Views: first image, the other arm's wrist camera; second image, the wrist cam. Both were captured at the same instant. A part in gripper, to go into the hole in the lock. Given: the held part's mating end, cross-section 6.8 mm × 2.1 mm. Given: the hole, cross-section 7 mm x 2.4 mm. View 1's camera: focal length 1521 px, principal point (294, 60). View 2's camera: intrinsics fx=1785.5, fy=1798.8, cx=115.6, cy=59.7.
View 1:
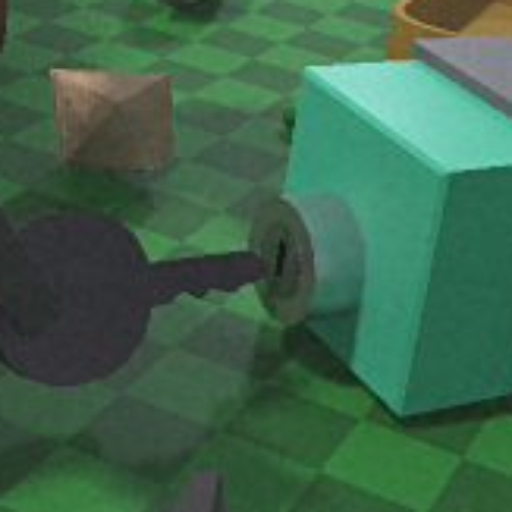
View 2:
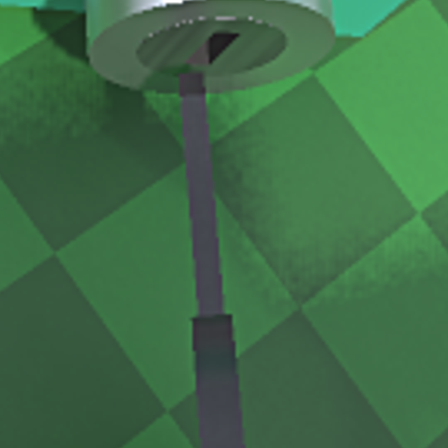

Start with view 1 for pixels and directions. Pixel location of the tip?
(264, 268)

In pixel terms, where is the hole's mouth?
(280, 260)

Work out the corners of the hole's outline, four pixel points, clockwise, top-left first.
(280, 237), (287, 244), (281, 283), (273, 276)

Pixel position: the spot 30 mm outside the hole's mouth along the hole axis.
(112, 284)

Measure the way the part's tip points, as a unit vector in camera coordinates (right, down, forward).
[0.85, -0.05, 0.53]

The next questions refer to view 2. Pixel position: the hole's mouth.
(212, 48)

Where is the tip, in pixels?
(191, 76)

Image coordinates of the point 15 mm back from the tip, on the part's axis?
(205, 248)

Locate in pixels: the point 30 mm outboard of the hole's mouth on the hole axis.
(244, 404)

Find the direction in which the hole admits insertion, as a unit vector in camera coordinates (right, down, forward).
[-0.06, -0.92, 0.38]

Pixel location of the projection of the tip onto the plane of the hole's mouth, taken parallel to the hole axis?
(189, 56)

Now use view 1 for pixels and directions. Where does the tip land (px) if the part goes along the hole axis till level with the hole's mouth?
(274, 267)

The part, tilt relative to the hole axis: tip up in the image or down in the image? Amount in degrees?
0.0°

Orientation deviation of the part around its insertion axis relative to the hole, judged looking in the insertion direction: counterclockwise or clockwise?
counterclockwise

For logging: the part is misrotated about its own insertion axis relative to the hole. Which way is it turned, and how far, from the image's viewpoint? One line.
counterclockwise 23.9 degrees

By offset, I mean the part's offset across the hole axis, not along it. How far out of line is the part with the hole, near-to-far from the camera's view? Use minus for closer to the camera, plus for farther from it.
+2 mm

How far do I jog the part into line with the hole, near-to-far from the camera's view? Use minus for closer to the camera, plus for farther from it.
-2 mm
